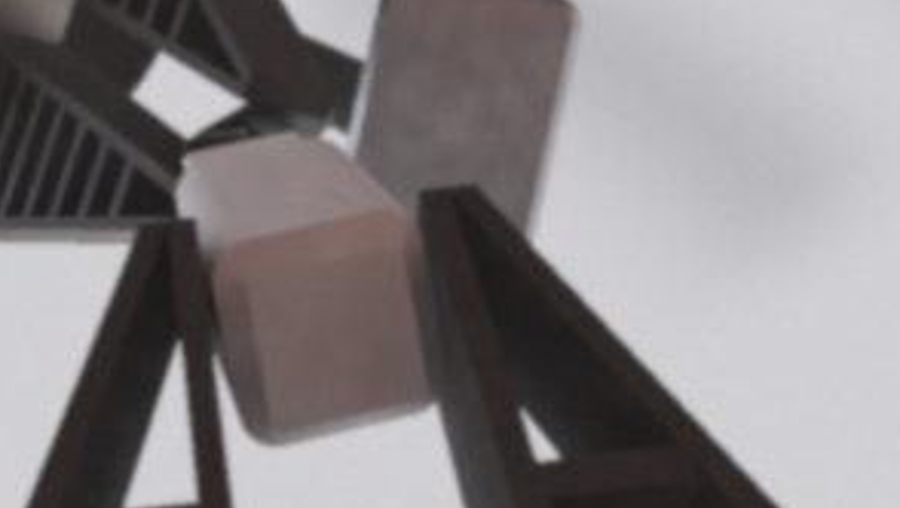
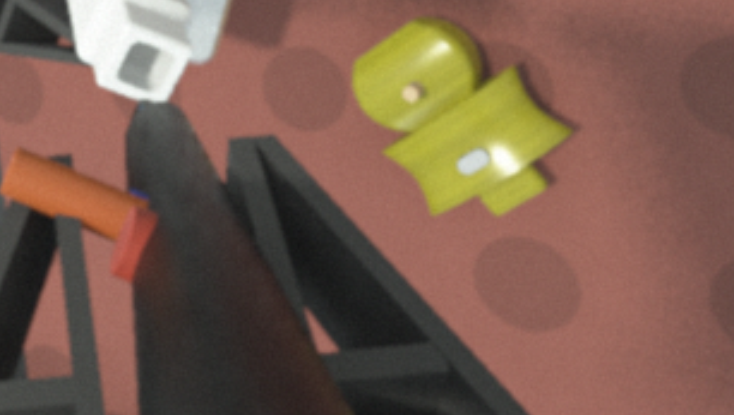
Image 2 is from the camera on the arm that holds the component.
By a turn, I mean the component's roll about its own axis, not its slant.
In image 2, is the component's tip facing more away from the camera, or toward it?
away

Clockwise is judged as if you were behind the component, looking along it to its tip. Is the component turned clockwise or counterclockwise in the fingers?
clockwise

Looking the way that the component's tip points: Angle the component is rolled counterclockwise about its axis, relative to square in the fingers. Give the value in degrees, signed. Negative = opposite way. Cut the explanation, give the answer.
-27.8
